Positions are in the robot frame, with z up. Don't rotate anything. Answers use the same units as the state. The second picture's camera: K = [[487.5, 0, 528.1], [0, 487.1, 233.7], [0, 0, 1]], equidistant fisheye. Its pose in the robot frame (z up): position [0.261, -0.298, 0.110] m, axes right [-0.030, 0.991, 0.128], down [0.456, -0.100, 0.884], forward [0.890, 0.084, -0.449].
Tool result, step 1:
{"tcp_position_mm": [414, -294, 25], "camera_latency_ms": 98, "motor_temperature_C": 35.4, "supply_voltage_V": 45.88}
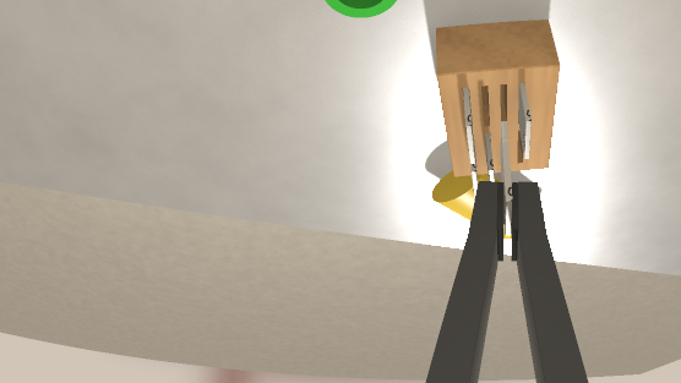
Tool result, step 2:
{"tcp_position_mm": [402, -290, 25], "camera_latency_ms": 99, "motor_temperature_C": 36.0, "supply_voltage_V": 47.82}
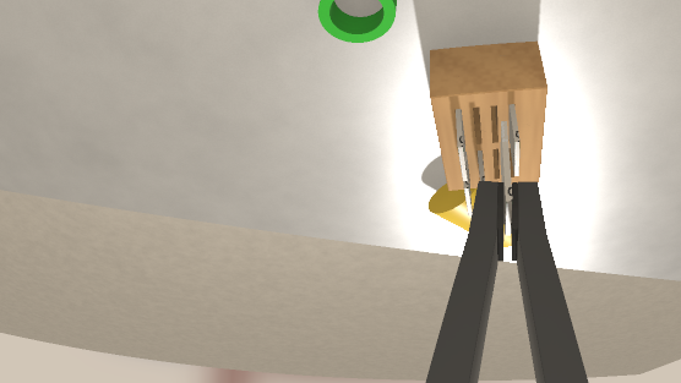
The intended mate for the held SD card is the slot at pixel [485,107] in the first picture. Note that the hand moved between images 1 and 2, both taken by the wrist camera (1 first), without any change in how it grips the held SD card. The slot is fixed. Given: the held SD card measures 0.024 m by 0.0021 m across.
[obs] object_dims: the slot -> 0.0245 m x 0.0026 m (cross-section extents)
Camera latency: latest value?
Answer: 99 ms

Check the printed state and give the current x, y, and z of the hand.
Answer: [402, -290, 25]

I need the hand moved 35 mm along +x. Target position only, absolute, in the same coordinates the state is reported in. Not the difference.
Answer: [437, -290, 25]
